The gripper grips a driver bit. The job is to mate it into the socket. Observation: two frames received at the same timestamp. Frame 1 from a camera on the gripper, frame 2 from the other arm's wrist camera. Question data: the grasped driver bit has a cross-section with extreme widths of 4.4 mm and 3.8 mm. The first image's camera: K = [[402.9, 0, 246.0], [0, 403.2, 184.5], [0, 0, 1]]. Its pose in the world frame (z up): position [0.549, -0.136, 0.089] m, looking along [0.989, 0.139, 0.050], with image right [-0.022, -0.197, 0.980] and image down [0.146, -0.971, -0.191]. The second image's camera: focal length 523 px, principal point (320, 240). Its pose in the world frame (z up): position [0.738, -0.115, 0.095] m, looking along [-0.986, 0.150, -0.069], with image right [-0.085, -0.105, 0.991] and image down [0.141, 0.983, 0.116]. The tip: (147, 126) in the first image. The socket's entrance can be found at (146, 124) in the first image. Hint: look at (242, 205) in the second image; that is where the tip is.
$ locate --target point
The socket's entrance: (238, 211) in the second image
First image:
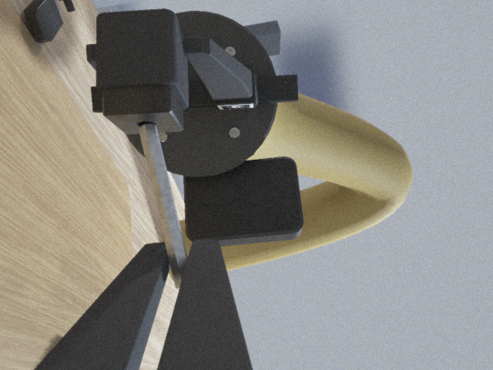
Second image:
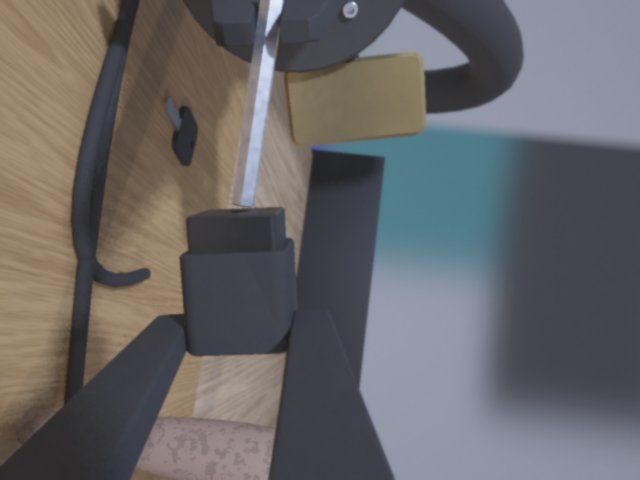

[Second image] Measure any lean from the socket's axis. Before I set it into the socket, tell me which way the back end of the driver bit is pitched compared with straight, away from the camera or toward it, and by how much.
Toward the camera by 2°
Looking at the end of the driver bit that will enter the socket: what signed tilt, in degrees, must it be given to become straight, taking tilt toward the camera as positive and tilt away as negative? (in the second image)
2°
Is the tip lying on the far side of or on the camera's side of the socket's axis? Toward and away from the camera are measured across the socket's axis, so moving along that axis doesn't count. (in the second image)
Far side
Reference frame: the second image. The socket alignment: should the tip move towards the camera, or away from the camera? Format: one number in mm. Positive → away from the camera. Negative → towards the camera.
-1.1
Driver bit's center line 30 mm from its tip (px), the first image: (176, 249)
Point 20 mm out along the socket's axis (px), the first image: (147, 206)
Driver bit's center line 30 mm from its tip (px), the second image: (266, 38)
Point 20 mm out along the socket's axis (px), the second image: (231, 99)
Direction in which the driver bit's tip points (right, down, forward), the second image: [-0.17, 0.98, 0.15]
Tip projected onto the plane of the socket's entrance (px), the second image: (242, 210)
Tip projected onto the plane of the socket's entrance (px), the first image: (147, 122)
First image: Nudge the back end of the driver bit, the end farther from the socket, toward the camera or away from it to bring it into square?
Away from it
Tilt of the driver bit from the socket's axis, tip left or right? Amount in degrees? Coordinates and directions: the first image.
Left, 12°
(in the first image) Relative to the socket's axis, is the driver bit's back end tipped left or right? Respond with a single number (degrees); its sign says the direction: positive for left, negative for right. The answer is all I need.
-12
